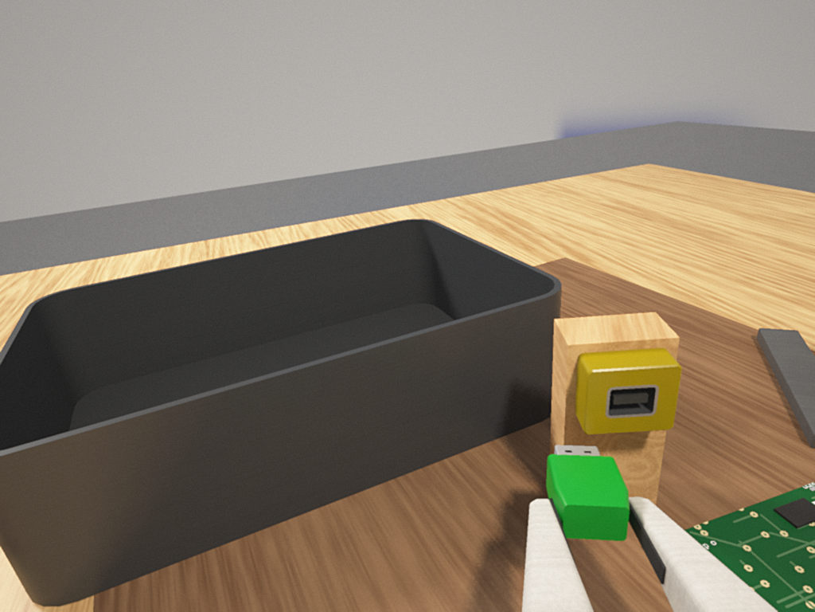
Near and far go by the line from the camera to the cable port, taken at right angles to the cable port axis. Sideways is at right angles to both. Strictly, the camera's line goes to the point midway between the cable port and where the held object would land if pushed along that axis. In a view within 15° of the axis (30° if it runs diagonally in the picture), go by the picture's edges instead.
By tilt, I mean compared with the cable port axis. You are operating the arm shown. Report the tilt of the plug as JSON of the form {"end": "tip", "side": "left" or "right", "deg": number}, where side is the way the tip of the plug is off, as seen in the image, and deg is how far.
{"end": "tip", "side": "right", "deg": 2}

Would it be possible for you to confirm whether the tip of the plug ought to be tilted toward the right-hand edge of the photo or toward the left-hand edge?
It ought to be tilted toward the left-hand edge.

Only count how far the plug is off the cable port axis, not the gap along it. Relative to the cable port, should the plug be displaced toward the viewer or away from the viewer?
Toward the viewer

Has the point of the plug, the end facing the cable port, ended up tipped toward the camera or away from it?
Away from it

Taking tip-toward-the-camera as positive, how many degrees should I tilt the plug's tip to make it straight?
10 degrees

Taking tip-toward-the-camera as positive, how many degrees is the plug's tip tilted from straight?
-10 degrees

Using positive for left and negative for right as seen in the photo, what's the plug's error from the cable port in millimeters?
+20.5 mm
